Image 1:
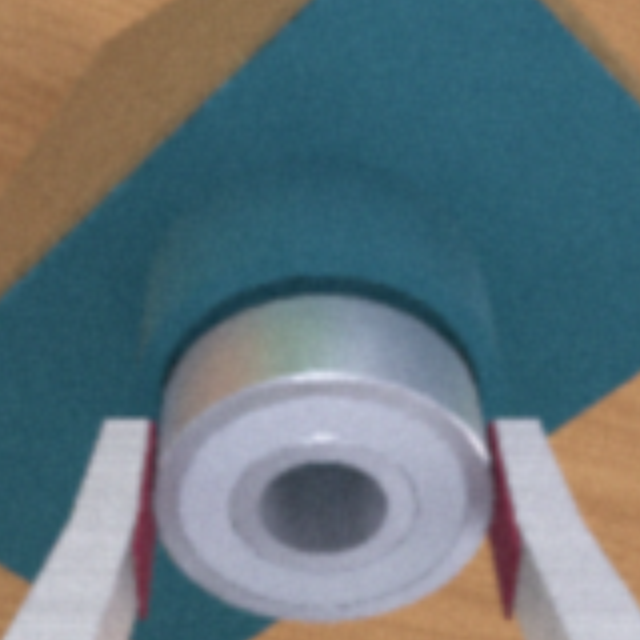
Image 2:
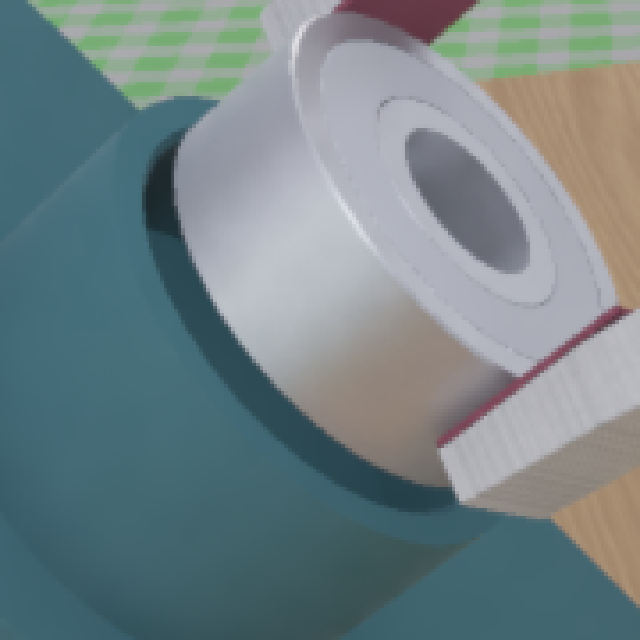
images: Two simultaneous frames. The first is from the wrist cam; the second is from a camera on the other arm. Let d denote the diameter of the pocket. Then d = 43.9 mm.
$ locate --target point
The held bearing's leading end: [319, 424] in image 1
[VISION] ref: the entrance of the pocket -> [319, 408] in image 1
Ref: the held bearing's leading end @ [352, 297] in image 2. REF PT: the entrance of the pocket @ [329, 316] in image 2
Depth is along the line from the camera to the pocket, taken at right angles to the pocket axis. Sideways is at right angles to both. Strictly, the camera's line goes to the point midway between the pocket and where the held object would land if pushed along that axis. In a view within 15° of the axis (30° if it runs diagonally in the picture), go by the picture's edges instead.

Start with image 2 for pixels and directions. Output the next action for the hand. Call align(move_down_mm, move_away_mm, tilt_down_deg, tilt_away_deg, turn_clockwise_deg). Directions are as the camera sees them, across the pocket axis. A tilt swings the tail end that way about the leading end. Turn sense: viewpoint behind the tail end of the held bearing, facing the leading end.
align(0.0, 0.0, 0, 0, 0)
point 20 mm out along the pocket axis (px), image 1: [323, 512]
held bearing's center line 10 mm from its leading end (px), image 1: [321, 475]
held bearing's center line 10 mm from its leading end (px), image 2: [424, 237]
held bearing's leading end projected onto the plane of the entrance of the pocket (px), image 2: [329, 316]
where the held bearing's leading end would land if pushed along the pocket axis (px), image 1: [319, 408]
